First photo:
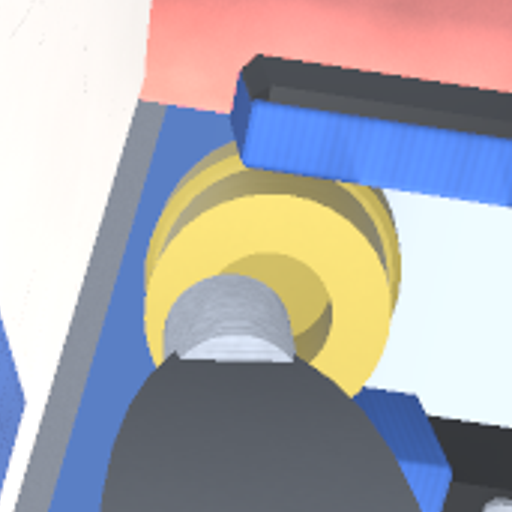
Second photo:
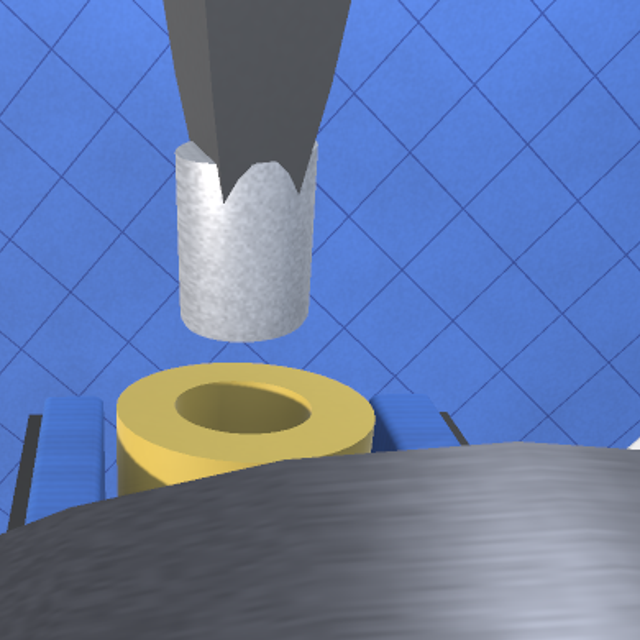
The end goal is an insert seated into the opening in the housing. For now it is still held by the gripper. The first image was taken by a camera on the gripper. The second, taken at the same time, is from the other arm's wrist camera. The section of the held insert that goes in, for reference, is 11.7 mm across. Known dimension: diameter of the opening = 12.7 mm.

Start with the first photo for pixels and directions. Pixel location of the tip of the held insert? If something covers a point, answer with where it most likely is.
[226, 332]
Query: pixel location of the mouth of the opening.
[265, 317]
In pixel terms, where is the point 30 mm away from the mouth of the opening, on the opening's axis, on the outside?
[251, 426]
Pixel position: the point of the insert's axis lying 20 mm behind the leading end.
[235, 424]
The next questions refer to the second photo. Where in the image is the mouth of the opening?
[242, 405]
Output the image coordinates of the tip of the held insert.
[243, 316]
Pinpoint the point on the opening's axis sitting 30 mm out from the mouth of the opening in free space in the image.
[263, 50]
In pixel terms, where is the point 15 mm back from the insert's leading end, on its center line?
[245, 150]
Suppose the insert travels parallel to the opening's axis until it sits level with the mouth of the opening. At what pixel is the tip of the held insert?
[239, 391]
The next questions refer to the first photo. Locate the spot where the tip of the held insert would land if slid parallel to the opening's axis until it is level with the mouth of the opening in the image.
[231, 309]
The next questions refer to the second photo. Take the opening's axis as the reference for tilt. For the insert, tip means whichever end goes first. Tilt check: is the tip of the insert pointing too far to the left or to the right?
right
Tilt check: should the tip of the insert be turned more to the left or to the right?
left
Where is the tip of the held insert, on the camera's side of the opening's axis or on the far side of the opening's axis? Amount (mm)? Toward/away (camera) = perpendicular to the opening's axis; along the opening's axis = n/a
3.4 mm to the far side
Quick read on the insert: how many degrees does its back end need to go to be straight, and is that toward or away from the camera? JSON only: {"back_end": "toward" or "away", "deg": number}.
{"back_end": "away", "deg": 7}
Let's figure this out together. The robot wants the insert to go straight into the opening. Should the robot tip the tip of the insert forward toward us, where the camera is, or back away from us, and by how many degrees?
Forward toward us, 7 degrees.
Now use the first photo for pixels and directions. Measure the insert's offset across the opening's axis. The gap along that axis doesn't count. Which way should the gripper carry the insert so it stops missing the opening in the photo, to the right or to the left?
It should carry it to the right.
